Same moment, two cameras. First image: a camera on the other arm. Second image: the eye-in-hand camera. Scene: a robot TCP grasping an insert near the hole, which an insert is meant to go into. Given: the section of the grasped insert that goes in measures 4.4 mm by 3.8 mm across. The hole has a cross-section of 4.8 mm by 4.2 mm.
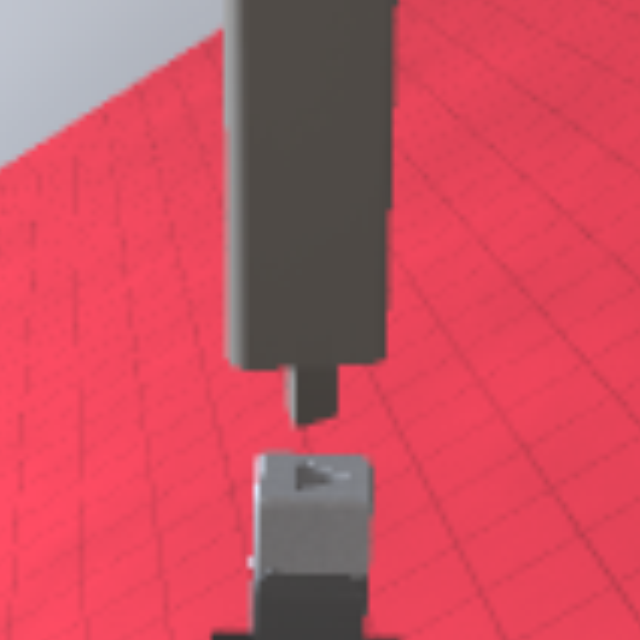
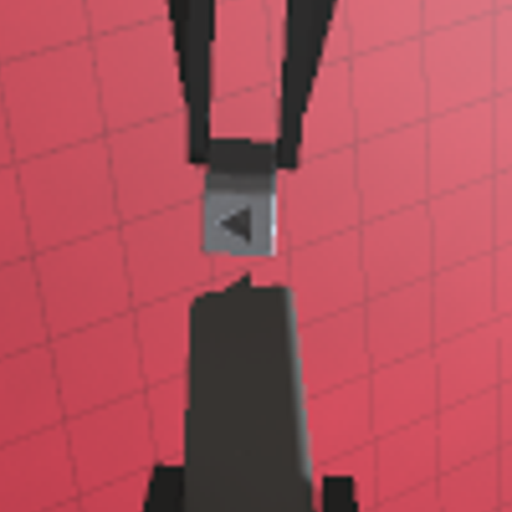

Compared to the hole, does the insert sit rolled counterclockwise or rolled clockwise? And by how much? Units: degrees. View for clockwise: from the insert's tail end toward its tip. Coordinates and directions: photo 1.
Unclear from this view: probably between 5° counterclockwise and 40° counterclockwise. A closer look or another angle would help.
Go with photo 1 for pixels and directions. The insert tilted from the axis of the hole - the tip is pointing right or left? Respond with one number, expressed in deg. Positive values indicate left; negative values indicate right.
-2
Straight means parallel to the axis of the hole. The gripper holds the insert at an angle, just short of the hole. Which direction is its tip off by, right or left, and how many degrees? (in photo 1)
Right, 2 degrees
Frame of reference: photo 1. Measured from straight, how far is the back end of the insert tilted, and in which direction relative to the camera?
2°, away from the camera
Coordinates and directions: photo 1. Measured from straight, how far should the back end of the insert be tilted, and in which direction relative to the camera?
2°, toward the camera
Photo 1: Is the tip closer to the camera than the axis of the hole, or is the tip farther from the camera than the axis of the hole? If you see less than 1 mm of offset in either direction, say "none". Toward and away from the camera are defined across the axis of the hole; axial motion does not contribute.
Farther
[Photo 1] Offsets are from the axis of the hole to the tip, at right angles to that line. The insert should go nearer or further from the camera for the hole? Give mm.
Nearer, 8 mm.
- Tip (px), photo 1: (306, 418)
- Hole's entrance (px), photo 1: (314, 475)
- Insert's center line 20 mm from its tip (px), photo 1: (308, 173)
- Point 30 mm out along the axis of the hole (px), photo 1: (331, 86)
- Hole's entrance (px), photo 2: (238, 224)
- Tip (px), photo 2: (242, 288)
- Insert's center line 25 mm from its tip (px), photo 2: (244, 383)
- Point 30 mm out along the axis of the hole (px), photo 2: (233, 323)
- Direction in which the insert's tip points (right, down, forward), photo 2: [-0.01, -0.46, 0.89]
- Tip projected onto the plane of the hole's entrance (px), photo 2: (242, 284)
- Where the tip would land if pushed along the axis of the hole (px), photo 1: (306, 430)
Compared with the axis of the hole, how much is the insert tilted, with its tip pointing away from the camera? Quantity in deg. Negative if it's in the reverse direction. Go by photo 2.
-2
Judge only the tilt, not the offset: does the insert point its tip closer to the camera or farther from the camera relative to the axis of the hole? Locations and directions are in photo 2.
Closer
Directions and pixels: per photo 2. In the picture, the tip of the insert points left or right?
left
